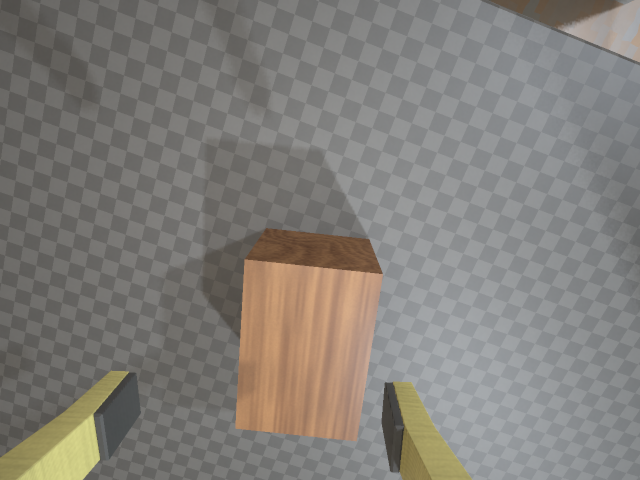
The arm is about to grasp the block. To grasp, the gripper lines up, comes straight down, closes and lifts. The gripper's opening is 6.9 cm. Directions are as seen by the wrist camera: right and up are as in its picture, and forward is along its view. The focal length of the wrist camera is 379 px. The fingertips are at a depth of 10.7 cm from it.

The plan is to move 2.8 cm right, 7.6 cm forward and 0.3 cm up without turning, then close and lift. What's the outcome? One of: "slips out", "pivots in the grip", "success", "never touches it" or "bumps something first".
bumps something first
